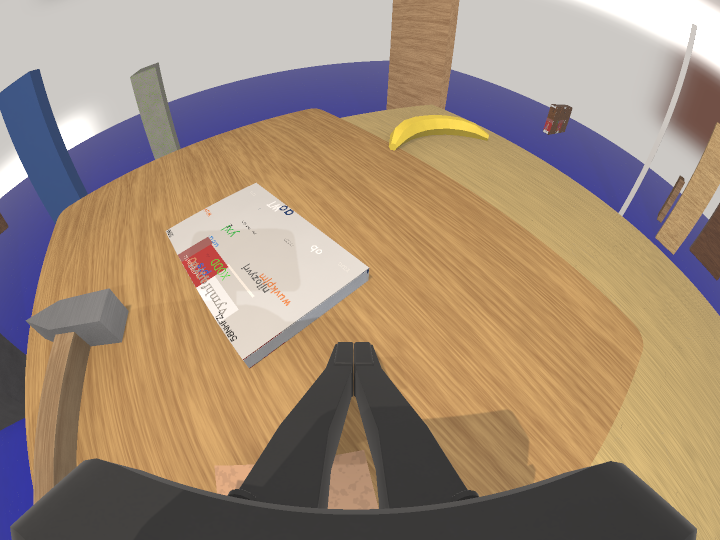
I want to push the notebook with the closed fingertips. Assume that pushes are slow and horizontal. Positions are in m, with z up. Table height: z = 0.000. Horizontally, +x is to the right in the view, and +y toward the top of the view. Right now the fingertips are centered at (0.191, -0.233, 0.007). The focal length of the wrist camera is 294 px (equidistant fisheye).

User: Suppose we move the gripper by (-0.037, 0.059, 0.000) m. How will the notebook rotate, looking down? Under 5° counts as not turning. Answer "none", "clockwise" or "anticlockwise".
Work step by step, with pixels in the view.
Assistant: The push goes from (353, 357) to (296, 269).
In the view, it goes mostly up.
The center of mass is at (250, 252).
The push's line passes right of the center of mass.
Pushing up, right of the center of mass, turns it counterclockwise.
Answer: anticlockwise
